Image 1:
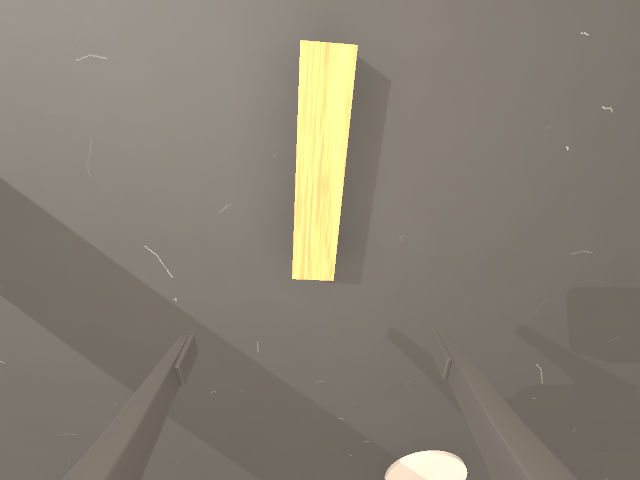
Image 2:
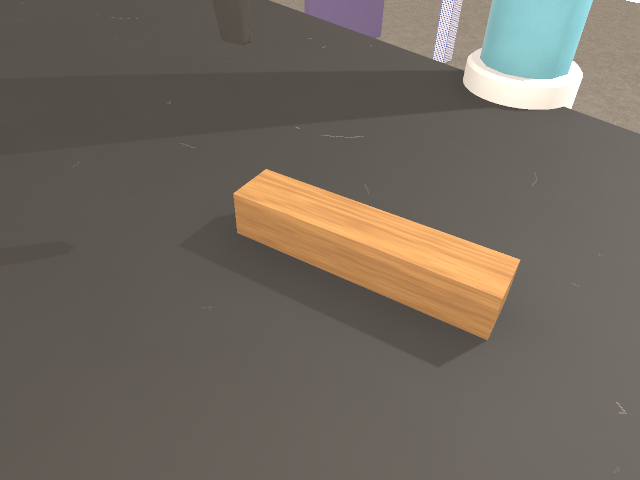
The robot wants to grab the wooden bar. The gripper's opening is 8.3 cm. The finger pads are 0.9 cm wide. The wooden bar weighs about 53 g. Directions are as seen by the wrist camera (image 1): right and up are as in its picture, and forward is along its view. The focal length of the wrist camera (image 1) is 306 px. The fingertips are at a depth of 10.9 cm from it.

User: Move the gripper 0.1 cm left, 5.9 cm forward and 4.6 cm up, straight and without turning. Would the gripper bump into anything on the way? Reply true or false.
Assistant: false

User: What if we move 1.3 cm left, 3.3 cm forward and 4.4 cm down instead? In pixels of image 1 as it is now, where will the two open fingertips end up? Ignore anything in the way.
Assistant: (197, 414) and (375, 408)

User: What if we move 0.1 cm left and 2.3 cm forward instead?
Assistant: (216, 326) and (407, 321)
